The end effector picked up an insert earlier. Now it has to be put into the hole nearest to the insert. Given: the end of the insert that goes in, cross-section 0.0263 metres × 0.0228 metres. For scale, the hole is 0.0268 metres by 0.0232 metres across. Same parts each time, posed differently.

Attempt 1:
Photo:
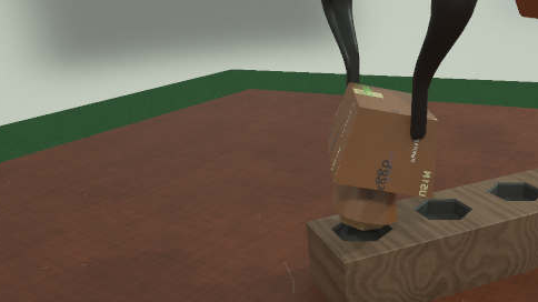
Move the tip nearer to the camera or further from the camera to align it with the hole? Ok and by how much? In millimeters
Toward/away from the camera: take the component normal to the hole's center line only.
2.7 mm further

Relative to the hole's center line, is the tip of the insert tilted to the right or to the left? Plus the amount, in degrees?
14 deg left
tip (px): [360, 220]
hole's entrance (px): [361, 228]
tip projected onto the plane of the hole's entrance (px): [360, 231]
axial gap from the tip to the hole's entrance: 5.7 mm

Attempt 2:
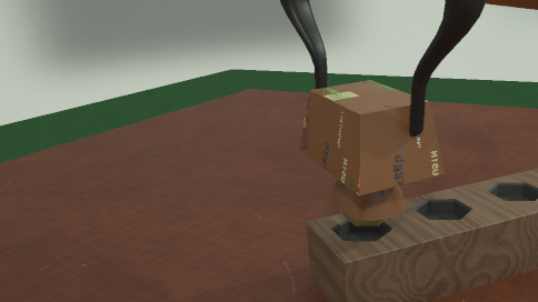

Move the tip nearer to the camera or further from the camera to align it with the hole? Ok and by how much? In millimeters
0.6 mm further

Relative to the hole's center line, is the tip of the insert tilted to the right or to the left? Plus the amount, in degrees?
1 deg left
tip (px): [366, 216]
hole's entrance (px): [361, 228]
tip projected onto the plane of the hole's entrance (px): [367, 229]
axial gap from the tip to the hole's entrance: 6.5 mm

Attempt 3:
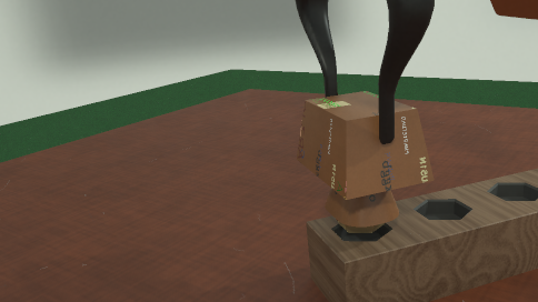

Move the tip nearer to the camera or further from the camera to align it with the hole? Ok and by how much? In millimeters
0.0 mm

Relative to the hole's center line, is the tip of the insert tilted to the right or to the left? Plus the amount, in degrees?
0 deg
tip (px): [361, 224]
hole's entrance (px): [361, 228]
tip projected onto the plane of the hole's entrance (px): [361, 228]
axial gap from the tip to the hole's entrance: 2.3 mm

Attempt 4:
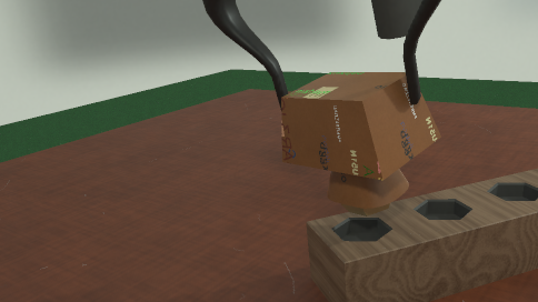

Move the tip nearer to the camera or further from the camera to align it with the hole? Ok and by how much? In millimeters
0.2 mm further

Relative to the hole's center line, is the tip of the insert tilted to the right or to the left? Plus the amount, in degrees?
10 deg right
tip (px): [370, 204]
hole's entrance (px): [361, 228]
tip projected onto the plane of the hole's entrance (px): [371, 228]
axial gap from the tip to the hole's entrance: 12.3 mm

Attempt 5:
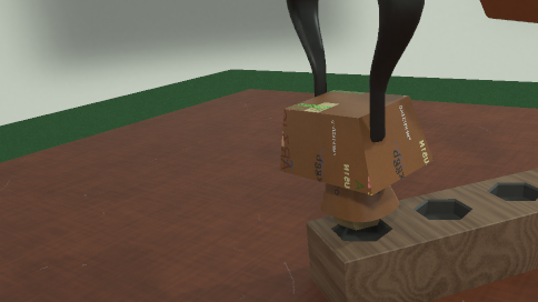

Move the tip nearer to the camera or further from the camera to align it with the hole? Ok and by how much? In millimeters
3.2 mm nearer

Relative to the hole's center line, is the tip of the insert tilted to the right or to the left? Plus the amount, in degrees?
5 deg right
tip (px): [361, 219]
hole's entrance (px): [361, 228]
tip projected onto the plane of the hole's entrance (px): [361, 225]
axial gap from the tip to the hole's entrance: 3.2 mm

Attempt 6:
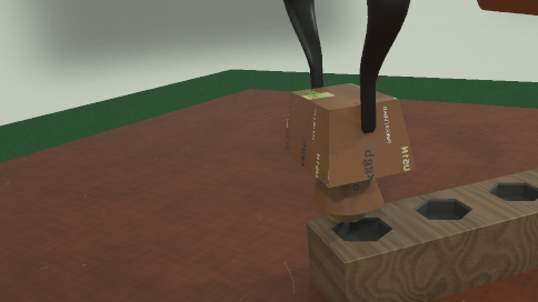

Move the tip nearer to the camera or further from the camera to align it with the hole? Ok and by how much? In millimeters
6.1 mm nearer

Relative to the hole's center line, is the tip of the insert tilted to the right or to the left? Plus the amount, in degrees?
0 deg
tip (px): [347, 214]
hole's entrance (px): [361, 228]
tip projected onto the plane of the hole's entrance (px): [347, 223]
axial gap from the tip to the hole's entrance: 5.2 mm
